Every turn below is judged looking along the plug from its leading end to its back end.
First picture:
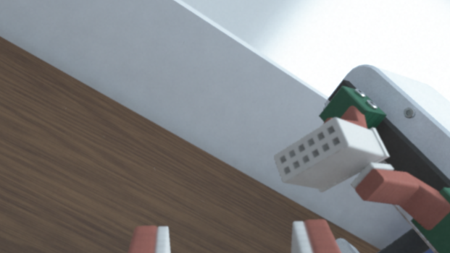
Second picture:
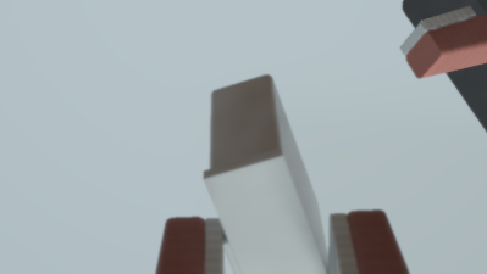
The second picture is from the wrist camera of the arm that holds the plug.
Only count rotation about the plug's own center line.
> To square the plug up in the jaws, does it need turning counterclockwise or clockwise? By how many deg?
17 degrees counterclockwise
